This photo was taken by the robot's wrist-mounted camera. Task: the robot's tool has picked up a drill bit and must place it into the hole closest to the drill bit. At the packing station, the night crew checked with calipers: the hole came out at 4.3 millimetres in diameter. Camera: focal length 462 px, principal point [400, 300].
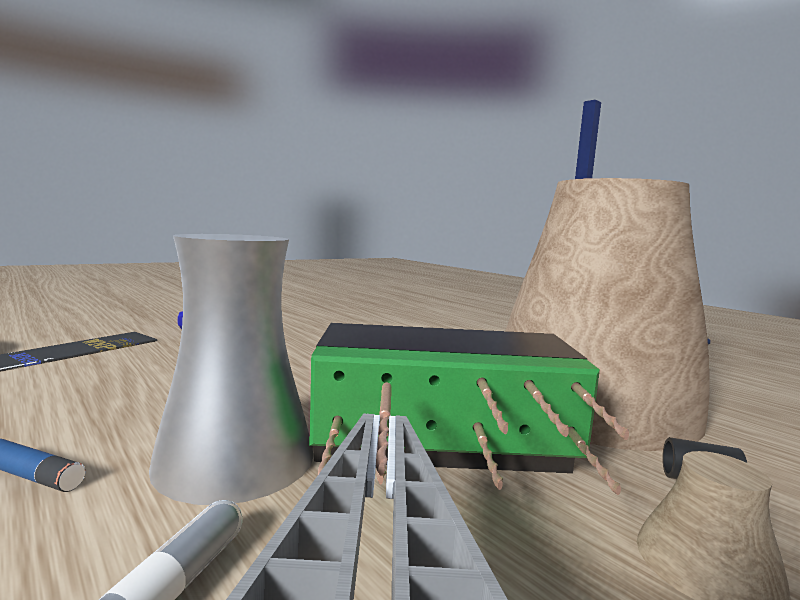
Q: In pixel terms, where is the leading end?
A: [386, 386]
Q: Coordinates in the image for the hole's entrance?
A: [386, 378]
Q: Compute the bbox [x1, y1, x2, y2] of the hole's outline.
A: [381, 373, 392, 383]
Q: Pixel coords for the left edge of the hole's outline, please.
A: [381, 377]
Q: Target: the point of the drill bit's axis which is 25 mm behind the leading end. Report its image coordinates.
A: [384, 417]
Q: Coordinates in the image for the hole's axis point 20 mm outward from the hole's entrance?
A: [385, 398]
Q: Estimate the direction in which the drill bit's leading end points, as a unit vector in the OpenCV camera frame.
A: [0.00, -0.17, 0.98]
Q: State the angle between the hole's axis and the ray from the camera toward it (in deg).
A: 19.7
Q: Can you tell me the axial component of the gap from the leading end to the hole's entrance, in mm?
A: 19
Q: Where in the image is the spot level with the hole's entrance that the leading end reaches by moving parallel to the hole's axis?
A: [388, 369]
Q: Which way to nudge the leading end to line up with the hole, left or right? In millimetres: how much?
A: 0 mm
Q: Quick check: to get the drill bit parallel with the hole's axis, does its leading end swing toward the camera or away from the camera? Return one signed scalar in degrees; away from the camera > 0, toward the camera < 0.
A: 0.0
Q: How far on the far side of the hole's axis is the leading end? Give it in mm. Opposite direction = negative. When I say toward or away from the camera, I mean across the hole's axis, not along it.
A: -4
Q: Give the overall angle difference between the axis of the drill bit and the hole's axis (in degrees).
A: 0.0
